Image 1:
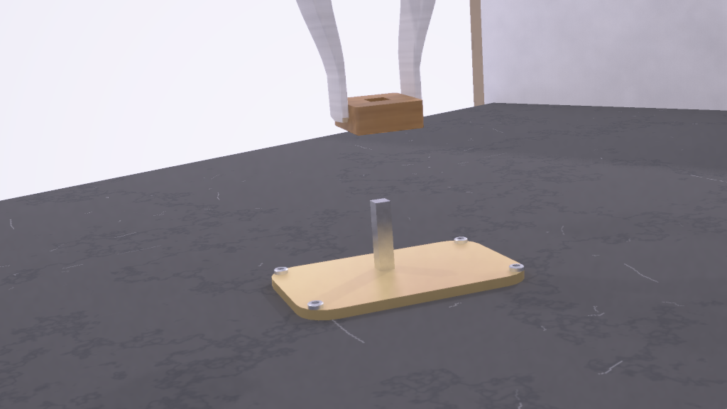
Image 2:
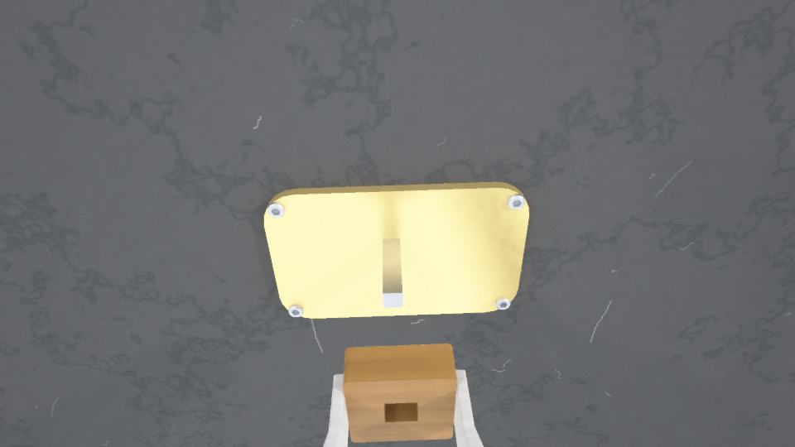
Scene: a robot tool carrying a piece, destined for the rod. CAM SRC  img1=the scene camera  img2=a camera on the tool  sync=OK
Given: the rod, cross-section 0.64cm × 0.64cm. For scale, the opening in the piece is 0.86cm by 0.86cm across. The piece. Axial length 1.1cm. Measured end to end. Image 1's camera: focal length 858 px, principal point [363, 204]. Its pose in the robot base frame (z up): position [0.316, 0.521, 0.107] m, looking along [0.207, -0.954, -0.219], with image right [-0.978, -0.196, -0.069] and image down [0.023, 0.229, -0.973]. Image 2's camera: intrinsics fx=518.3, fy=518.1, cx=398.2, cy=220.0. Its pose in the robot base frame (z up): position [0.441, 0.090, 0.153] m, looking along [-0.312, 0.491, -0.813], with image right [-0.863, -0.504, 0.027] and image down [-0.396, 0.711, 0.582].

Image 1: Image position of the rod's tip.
[380, 200]
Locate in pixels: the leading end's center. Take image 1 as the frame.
[378, 126]
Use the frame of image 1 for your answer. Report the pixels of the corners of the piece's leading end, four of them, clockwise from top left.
[334, 125], [397, 118], [424, 127], [357, 135]
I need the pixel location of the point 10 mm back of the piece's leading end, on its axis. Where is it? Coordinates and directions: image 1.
[377, 101]
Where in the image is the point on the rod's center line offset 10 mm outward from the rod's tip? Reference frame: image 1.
[378, 176]
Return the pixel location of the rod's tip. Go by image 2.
[392, 300]
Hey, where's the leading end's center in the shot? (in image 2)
[399, 376]
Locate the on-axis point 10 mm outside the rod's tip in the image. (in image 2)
[393, 323]
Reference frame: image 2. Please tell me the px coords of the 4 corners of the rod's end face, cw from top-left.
[382, 293], [402, 292], [403, 307], [383, 307]
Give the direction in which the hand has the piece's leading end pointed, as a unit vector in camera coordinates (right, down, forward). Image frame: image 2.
[-0.03, -0.62, 0.79]
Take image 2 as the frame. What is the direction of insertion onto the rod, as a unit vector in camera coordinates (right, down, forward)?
[-0.03, -0.58, 0.81]
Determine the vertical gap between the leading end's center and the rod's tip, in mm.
30
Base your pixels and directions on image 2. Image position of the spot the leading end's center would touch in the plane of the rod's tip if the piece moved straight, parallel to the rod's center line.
[397, 300]
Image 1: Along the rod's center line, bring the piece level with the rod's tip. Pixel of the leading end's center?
[383, 200]
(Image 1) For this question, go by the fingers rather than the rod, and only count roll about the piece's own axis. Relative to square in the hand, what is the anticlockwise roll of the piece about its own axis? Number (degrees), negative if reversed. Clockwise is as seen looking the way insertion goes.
0
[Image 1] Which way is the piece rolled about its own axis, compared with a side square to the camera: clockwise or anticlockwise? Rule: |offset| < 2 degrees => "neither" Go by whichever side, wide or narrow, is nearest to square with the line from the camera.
Anticlockwise
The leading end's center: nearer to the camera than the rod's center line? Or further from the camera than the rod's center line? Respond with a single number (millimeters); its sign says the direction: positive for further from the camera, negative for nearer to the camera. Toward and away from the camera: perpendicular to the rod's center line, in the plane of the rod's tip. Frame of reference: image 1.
+1
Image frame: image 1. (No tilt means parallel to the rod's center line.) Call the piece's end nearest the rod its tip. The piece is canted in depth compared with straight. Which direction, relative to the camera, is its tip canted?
Away from the camera
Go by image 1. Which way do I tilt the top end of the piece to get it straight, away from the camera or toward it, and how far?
Away from the camera, 2 degrees
